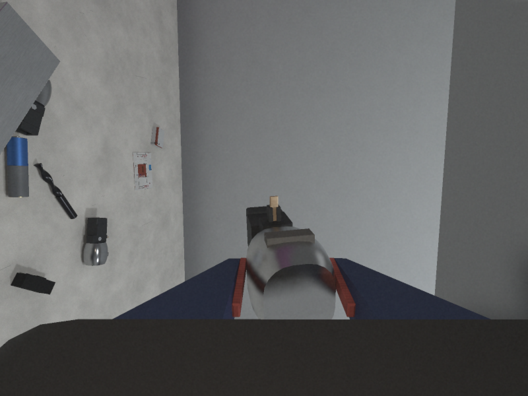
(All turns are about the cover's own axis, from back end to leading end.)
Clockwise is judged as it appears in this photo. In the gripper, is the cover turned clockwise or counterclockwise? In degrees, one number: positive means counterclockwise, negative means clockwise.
2

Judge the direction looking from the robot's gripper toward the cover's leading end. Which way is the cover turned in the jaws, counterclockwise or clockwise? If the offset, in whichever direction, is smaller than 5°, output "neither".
neither
